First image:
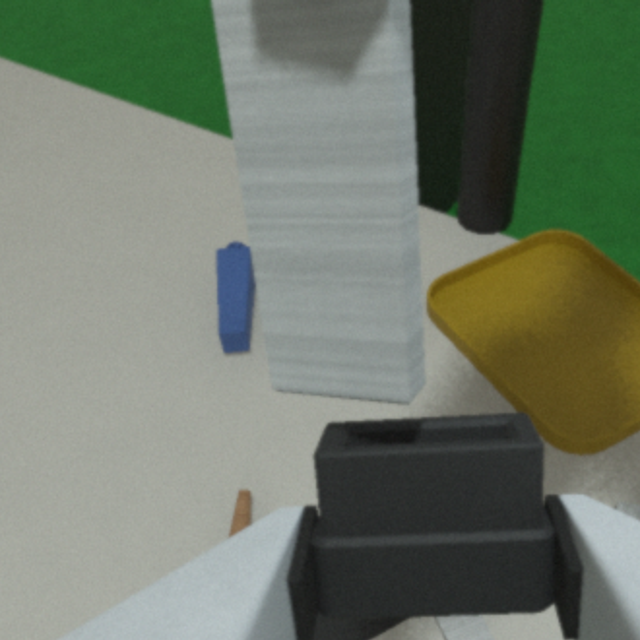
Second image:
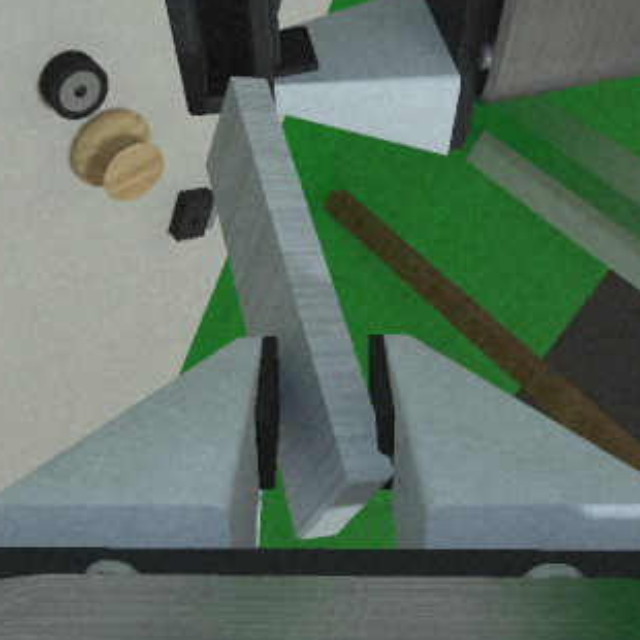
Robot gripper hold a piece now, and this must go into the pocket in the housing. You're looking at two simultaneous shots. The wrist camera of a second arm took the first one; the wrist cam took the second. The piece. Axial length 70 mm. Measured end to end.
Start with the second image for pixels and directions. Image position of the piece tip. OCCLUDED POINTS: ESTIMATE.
[233, 121]

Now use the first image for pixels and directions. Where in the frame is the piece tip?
[348, 390]

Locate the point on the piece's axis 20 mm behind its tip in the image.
[333, 238]

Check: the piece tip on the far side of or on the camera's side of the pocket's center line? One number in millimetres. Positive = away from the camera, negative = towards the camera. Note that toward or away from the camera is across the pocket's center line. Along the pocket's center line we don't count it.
-0.1

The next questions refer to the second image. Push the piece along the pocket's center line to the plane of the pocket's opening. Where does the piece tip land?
[233, 94]

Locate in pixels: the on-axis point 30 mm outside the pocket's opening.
[224, 188]

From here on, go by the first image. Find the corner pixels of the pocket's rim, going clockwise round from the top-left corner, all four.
[347, 427], [505, 419], [513, 436], [342, 445]

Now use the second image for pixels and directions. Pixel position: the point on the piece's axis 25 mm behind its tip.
[265, 233]

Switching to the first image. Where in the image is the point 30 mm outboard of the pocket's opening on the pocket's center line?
[415, 198]

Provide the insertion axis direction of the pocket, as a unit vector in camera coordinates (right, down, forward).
[0.07, 0.94, 0.34]

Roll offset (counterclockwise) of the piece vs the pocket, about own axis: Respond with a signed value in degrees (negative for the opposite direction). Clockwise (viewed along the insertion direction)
-19.7

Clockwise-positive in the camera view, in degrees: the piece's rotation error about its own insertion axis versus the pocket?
19.7°

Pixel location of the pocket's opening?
[426, 431]

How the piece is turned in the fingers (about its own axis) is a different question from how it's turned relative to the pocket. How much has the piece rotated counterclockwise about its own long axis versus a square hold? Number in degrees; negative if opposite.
-19.7

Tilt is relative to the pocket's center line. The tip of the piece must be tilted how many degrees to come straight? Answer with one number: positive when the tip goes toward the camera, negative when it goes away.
+10.3°

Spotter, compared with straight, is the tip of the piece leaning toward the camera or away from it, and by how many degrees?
Away from the camera, 10.3°

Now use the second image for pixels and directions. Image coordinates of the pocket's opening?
[223, 48]

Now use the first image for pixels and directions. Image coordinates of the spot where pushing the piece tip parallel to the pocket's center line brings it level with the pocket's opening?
[352, 436]

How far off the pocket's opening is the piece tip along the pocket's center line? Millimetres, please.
6.4 mm

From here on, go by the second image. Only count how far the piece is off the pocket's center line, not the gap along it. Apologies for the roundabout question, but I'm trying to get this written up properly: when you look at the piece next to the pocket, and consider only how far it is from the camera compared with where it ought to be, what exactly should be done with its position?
Move it closer to the camera

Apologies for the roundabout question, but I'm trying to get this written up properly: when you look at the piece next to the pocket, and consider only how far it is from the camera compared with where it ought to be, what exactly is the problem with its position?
It's too far from the camera
